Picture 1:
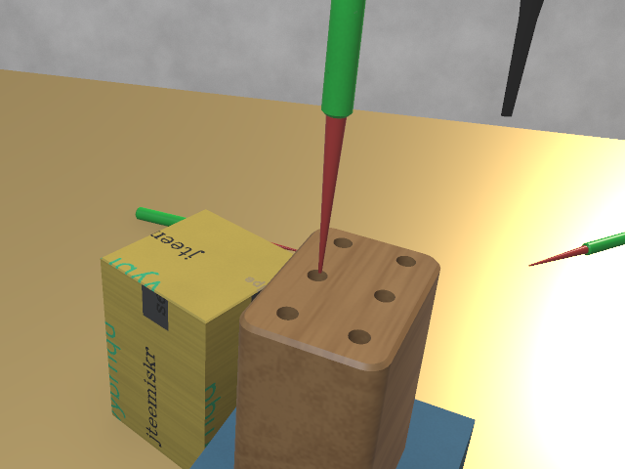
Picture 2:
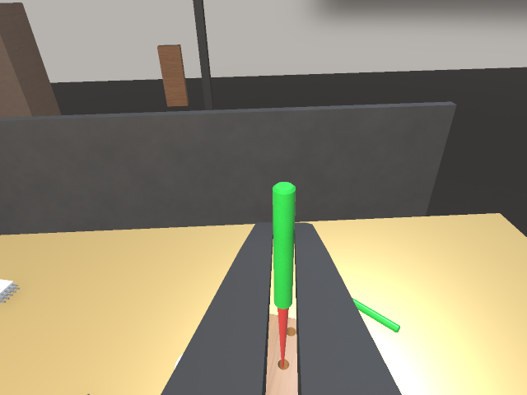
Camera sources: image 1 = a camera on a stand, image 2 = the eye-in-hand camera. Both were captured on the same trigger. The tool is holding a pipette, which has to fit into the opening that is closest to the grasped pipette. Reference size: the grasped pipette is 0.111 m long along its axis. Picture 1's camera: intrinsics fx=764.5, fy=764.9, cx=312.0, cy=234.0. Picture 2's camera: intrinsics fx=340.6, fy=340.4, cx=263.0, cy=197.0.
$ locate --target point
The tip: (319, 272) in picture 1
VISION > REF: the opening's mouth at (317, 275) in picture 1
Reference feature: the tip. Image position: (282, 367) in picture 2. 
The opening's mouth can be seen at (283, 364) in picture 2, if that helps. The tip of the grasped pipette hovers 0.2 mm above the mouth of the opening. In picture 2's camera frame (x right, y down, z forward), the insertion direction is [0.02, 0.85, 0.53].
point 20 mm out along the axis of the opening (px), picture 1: (323, 216)
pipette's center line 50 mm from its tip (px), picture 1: (336, 113)
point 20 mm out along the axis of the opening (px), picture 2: (283, 341)
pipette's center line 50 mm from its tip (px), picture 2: (283, 302)
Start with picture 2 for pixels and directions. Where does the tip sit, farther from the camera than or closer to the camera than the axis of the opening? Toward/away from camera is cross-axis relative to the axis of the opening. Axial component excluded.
closer
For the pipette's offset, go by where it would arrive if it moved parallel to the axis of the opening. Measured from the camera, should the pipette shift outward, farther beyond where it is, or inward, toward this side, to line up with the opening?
Outward
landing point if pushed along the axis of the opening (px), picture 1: (319, 272)
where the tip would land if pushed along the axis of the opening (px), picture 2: (282, 367)
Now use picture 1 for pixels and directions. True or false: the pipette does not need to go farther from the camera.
True
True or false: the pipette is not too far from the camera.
False
